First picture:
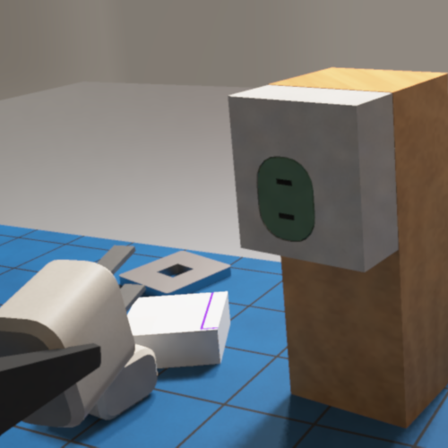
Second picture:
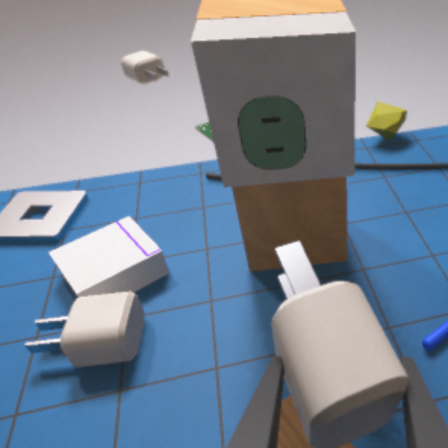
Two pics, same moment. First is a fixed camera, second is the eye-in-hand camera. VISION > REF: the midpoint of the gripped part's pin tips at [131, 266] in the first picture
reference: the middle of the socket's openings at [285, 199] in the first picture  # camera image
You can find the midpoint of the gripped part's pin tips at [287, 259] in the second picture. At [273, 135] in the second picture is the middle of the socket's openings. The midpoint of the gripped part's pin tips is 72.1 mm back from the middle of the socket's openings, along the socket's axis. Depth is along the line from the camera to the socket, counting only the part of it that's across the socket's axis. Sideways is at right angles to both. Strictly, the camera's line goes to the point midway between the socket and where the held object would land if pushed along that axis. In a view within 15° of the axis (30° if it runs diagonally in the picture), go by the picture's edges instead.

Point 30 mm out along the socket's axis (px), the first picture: [228, 225]
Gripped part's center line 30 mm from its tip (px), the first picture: [67, 336]
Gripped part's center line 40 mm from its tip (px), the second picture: [350, 398]
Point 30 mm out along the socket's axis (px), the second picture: [276, 178]
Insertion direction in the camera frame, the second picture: [-0.14, -0.67, 0.73]
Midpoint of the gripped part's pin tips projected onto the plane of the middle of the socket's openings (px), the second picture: [277, 130]
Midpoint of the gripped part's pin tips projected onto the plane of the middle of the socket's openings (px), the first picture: [288, 194]
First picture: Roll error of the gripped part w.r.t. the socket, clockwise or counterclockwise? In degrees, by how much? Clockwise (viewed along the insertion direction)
Clockwise, 1°
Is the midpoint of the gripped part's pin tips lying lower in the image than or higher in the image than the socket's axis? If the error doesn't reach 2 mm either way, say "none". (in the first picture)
none
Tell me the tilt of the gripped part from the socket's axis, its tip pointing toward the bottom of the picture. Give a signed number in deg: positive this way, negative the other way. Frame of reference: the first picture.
-17
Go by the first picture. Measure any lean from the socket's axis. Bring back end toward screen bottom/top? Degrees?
Toward screen top, 17°
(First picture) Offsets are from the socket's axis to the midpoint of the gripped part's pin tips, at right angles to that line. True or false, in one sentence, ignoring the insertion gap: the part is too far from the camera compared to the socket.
False, it is not too far from the camera.
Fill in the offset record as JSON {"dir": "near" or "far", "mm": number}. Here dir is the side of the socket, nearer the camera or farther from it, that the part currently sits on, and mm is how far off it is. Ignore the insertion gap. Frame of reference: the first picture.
{"dir": "near", "mm": 2.5}
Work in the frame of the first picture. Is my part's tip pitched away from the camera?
Yes.
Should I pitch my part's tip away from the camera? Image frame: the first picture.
No.
